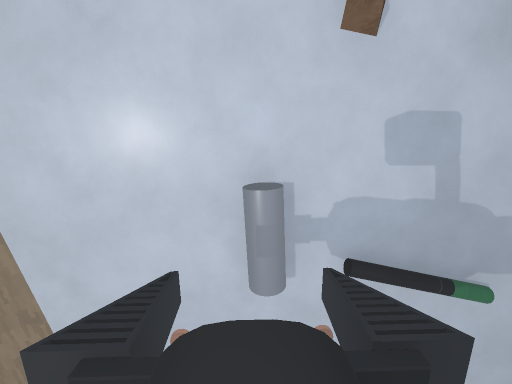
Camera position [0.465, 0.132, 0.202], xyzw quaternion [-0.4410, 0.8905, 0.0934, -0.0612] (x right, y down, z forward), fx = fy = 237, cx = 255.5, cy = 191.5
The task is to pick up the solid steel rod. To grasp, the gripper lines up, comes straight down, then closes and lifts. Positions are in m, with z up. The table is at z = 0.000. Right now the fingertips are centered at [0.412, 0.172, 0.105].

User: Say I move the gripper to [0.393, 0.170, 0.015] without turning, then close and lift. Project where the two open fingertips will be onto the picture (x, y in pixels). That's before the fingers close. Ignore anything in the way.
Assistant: [227, 236] and [305, 234]

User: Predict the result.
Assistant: It's held firmly, and lifts cleanly.

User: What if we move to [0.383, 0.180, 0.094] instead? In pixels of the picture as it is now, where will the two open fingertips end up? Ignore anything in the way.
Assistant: [209, 319] and [332, 316]

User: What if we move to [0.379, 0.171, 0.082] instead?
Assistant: [230, 301] and [343, 298]

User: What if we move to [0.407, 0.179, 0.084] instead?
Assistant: [186, 277] and [305, 274]

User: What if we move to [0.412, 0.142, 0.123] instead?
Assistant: [227, 272] and [401, 268]

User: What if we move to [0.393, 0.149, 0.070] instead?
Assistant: [245, 253] and [353, 251]

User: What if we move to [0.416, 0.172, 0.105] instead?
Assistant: [173, 280] and [317, 277]

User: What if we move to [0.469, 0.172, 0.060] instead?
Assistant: [138, 174] and [248, 172]

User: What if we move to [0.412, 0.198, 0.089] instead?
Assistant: [151, 295] and [274, 292]
